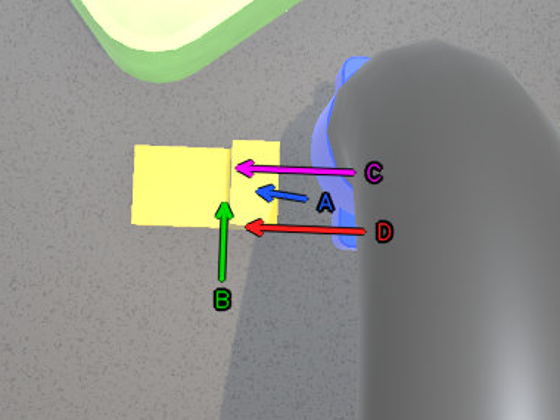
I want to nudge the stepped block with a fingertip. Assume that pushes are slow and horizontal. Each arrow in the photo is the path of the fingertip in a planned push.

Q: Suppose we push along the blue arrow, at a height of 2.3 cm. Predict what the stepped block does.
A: It slides along with almost no turn.
